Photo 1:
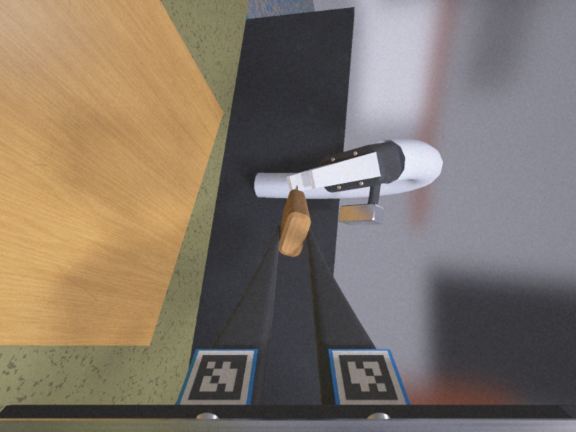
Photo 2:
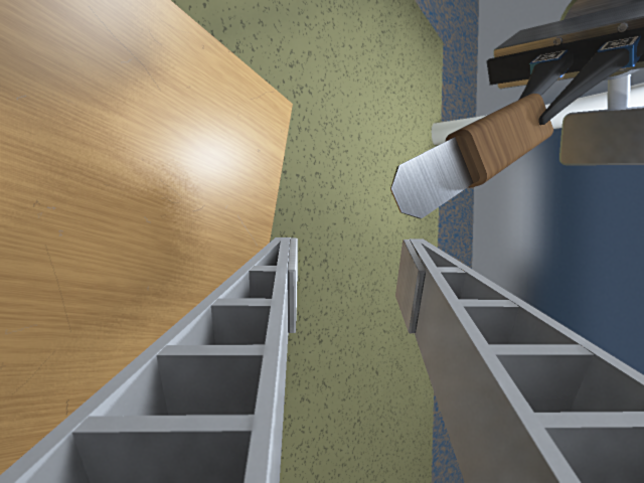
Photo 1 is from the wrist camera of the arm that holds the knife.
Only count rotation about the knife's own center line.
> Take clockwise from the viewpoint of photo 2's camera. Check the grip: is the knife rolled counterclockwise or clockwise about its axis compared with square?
counterclockwise
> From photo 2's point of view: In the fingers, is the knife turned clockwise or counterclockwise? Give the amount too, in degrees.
counterclockwise, 17.9°
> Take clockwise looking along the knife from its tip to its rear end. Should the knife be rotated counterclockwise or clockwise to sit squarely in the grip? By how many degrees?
clockwise, 17.9°
